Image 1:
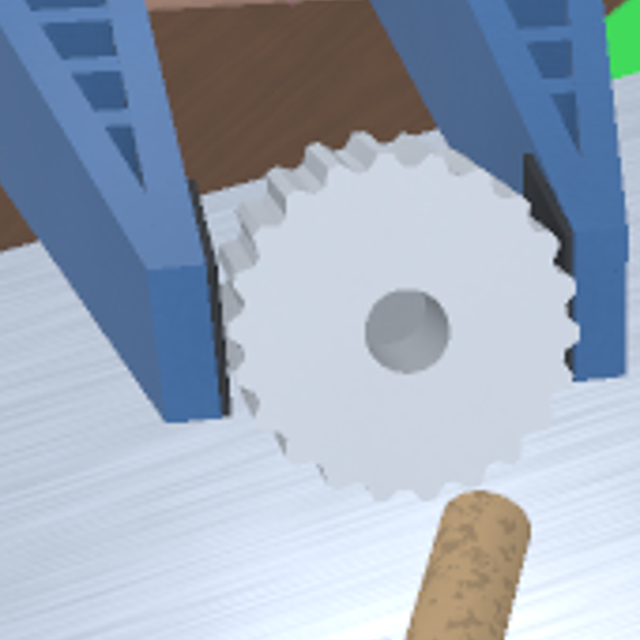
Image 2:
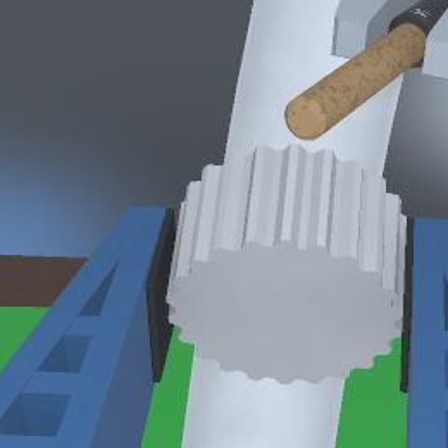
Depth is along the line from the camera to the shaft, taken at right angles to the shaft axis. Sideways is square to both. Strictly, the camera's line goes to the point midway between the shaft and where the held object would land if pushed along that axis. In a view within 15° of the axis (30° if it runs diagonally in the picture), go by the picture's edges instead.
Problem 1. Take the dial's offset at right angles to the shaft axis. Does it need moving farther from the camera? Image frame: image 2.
Yes.

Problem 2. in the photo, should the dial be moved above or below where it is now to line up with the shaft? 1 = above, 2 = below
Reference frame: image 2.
1

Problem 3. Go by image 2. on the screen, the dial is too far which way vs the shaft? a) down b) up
a

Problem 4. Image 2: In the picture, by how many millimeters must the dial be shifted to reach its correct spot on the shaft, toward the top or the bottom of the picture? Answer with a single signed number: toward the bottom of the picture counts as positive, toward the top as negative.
-9.0 mm

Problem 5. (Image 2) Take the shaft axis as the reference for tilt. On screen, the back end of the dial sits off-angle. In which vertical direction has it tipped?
Down

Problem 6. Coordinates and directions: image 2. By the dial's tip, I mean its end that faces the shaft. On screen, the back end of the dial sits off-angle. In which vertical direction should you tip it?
Up
